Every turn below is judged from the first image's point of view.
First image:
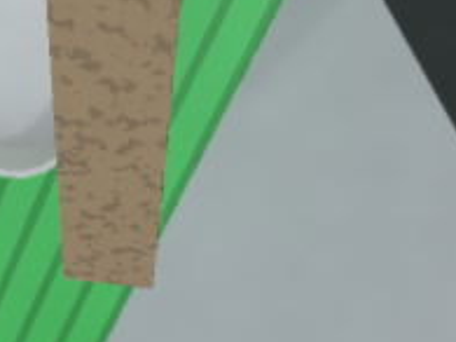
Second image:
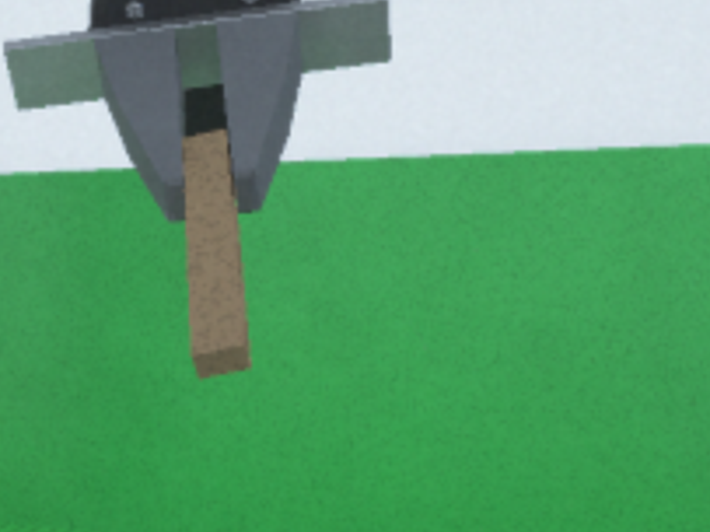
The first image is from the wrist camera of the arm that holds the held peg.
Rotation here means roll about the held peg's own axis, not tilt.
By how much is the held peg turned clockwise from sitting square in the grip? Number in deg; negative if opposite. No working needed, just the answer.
+7

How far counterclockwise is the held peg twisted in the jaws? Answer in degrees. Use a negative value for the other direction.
-7
